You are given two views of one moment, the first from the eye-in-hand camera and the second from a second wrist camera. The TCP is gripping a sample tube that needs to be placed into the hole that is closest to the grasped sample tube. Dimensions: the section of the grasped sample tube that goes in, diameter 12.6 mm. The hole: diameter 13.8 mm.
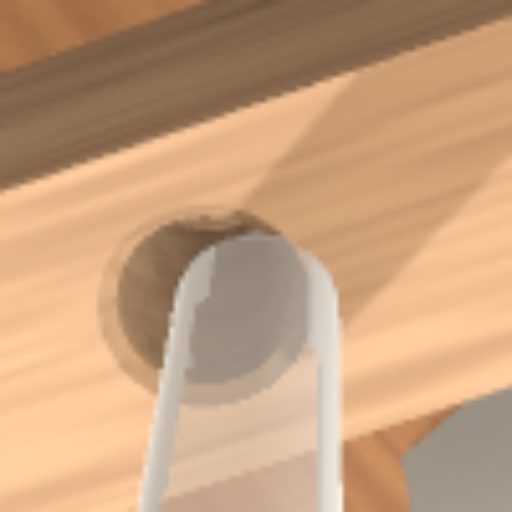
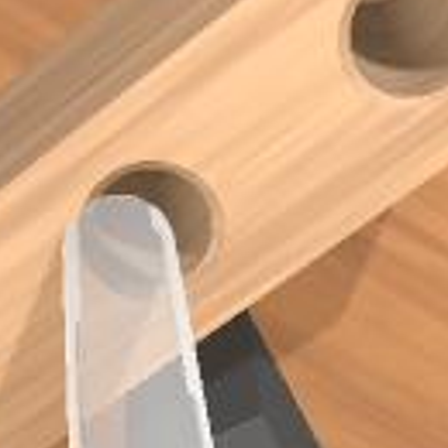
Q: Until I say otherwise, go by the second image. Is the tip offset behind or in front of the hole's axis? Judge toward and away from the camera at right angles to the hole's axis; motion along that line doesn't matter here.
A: Behind

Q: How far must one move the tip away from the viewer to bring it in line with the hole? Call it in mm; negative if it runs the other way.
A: -1

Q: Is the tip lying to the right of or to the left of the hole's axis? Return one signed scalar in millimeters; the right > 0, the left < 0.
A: -4

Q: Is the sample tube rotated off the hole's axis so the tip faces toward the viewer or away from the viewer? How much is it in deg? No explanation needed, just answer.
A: Away, 1°

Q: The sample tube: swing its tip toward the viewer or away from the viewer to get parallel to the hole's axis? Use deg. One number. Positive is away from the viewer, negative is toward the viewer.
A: -1

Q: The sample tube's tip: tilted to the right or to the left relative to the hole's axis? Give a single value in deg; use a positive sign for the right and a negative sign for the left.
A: -2

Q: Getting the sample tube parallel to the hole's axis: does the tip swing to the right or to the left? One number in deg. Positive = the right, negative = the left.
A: 2
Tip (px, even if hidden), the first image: (256, 307)
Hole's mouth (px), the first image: (205, 307)
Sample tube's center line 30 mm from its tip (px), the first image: (243, 465)
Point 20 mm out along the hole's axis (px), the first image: (202, 405)
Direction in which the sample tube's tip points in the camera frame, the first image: [0.05, -0.32, 0.95]
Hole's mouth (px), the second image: (151, 233)
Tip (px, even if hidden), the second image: (118, 245)
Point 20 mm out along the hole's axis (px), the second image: (155, 307)
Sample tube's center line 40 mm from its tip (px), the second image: (136, 408)
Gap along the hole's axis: 0 mm
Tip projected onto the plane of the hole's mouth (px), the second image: (118, 244)
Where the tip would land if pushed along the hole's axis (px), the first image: (256, 305)

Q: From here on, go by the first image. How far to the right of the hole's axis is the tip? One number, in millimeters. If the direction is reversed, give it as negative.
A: 4

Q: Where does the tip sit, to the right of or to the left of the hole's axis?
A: Right
